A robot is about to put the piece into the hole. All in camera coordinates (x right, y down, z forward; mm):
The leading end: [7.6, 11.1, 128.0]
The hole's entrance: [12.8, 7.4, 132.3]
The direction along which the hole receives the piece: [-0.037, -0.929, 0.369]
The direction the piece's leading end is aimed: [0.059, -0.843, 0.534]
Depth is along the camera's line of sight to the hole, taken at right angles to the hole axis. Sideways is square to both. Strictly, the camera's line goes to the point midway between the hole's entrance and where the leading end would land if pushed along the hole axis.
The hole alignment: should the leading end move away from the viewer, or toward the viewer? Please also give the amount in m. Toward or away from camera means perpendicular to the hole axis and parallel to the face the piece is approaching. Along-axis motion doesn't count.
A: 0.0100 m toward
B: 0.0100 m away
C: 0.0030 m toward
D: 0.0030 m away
D
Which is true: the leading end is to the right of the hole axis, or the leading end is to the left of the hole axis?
Left
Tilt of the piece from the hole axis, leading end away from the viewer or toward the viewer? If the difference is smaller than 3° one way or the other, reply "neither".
Away
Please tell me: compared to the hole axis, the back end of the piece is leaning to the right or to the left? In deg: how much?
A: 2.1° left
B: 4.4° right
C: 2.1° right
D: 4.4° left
D
